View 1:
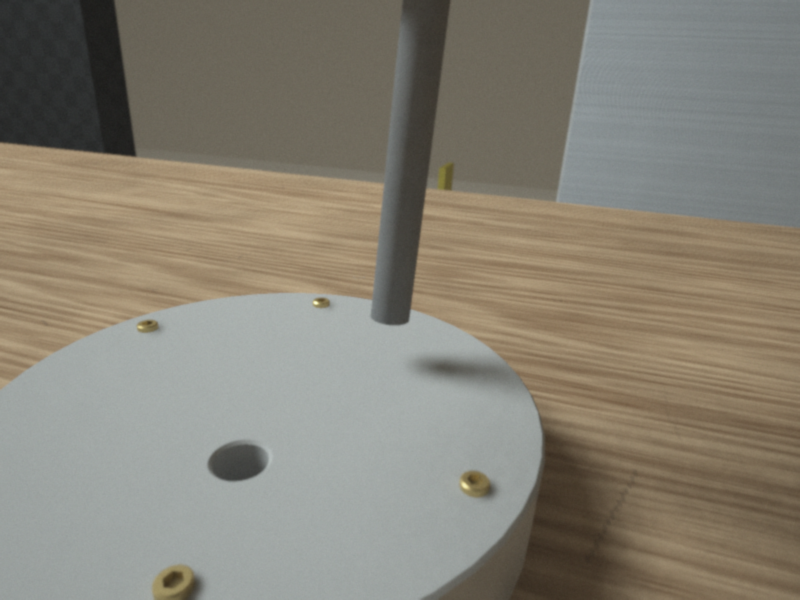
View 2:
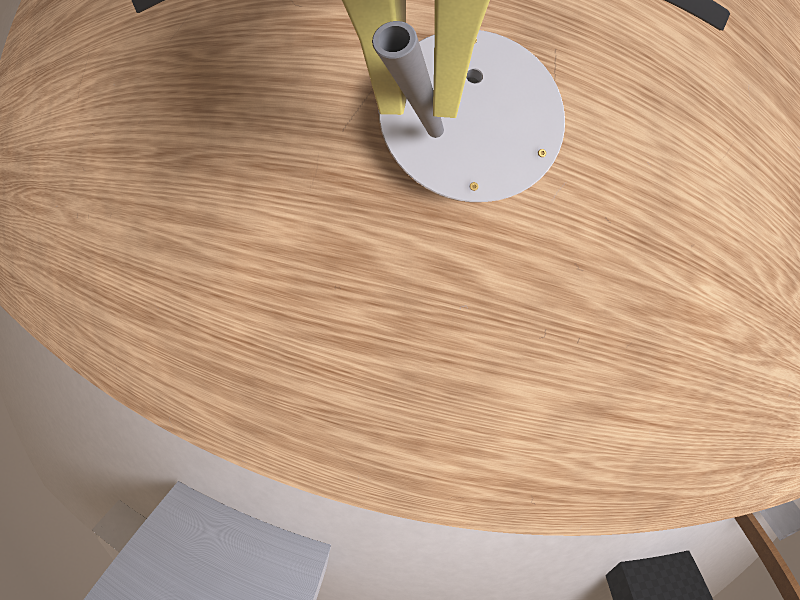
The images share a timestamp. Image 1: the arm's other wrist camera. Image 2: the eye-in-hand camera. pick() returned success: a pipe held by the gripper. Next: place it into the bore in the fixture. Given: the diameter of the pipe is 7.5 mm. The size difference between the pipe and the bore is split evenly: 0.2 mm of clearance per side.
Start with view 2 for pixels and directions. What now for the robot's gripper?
Tilt the pipe's upper end 3 degrees to the right and 4 degrees further from the camera, pivoting on its lower end. Shift the pipe 13.5 mm to the right and 34.0 mm further from the camera. Then guide it straight in.
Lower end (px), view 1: (390, 317)
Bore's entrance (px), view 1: (240, 459)
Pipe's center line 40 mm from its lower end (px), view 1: (415, 94)
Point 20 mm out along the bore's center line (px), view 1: (230, 334)
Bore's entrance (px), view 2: (474, 75)
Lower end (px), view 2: (435, 129)
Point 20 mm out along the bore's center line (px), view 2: (478, 59)
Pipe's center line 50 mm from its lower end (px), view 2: (424, 104)
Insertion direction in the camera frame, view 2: [0.11, -0.28, 0.95]
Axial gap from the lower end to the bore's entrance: 9.4 mm
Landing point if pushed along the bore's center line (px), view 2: (435, 134)
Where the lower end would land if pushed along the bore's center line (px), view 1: (387, 361)

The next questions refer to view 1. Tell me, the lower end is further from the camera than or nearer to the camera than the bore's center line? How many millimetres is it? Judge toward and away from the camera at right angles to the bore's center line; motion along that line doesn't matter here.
Further, 27.3 mm

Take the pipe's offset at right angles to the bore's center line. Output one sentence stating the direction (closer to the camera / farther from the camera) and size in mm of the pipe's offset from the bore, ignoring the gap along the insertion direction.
The pipe is 27.3 mm farther from the camera.
